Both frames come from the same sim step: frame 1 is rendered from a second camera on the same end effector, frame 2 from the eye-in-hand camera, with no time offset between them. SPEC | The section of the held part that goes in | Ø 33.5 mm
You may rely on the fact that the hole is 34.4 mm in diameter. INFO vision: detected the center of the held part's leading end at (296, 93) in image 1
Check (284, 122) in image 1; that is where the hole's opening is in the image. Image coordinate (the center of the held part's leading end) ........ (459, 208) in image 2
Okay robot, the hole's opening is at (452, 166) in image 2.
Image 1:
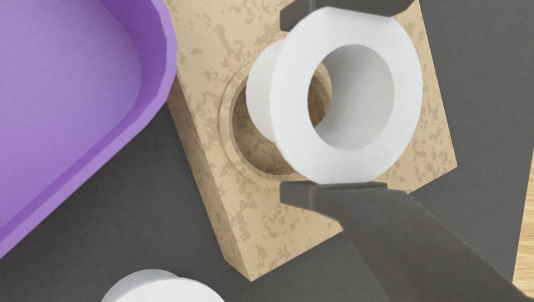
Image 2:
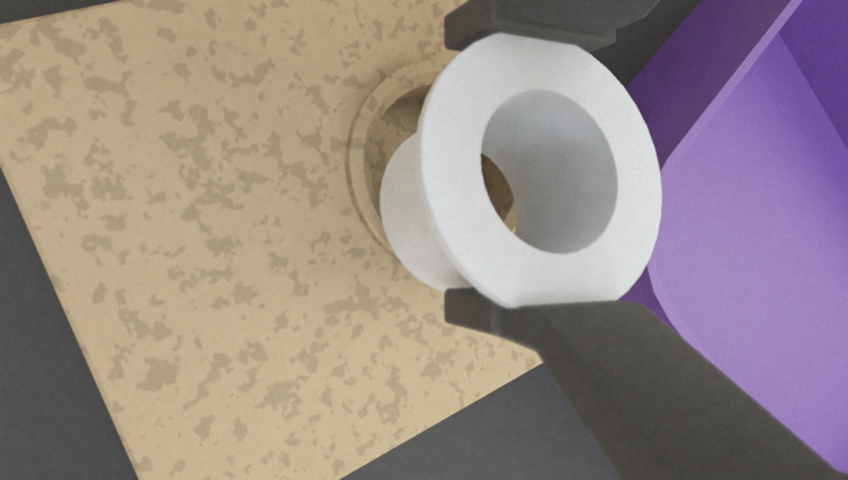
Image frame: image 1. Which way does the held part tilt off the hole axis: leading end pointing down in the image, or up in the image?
Up
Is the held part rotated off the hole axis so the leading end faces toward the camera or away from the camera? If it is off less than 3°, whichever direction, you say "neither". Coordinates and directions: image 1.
neither
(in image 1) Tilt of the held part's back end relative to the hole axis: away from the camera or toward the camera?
Toward
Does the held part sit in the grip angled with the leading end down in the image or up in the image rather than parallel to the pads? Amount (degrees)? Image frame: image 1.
Up, 9°
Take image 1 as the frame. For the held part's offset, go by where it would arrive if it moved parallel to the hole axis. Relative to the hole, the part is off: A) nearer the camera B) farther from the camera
B
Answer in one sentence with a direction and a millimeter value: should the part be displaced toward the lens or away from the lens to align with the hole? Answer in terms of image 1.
It should be displaced 2.5 mm toward the lens.
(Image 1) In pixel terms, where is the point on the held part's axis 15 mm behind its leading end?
(322, 95)
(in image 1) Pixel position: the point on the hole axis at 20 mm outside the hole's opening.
(318, 120)
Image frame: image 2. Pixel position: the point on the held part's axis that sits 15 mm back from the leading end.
(502, 191)
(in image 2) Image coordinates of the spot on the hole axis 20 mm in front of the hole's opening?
(507, 151)
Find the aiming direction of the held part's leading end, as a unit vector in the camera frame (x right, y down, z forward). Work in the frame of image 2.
[-0.44, 0.16, 0.88]
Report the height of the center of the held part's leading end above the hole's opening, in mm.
5.0 mm
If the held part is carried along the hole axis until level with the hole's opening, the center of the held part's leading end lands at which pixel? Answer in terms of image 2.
(447, 210)
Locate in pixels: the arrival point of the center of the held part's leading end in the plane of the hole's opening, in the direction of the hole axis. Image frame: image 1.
(288, 94)
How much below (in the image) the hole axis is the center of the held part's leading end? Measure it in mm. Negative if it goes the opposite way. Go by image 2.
8.4
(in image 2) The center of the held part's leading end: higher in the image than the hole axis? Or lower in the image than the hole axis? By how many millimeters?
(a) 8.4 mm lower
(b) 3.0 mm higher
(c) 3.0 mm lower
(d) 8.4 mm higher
a
